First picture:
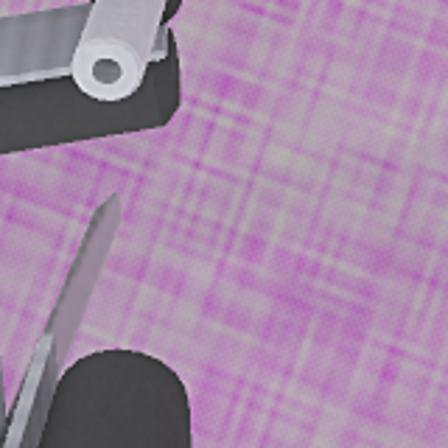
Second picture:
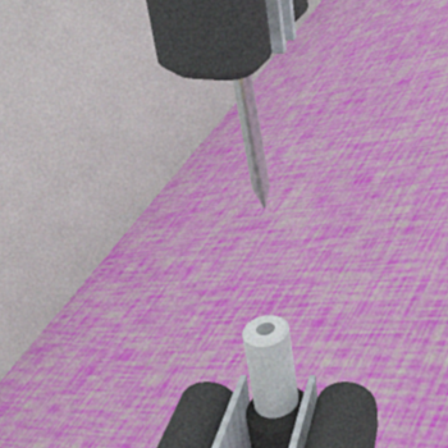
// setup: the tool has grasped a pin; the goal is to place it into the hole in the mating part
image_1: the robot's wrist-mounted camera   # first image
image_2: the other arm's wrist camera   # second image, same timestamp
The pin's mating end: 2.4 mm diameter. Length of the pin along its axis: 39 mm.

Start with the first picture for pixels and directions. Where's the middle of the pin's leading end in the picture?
[117, 193]
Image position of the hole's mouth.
[106, 71]
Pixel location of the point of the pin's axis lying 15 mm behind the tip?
[69, 308]
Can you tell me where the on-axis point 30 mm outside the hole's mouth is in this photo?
[36, 275]
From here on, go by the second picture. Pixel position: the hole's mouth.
[265, 328]
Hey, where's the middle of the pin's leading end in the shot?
[264, 207]
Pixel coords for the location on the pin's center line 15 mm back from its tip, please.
[248, 114]
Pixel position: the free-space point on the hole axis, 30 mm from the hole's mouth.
[237, 147]
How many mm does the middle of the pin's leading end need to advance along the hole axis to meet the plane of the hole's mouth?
18.2 mm
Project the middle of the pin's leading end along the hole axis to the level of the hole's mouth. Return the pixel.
[279, 310]
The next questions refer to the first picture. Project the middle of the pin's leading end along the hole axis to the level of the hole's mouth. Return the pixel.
[152, 77]
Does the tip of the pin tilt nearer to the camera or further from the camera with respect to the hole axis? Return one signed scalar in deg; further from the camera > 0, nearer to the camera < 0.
-1
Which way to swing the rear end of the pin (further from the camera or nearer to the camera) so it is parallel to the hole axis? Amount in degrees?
nearer, 1°
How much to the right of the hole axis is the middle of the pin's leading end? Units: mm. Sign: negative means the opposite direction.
4.0
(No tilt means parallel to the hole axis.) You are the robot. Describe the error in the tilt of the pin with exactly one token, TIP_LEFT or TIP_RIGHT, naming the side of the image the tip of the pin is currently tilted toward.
TIP_RIGHT
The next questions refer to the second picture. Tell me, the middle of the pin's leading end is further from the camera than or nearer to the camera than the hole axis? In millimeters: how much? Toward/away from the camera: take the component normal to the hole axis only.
further, 3.4 mm
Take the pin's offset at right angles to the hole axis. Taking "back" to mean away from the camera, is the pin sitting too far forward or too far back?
too far back
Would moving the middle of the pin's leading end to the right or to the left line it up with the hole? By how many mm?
left, 2.2 mm
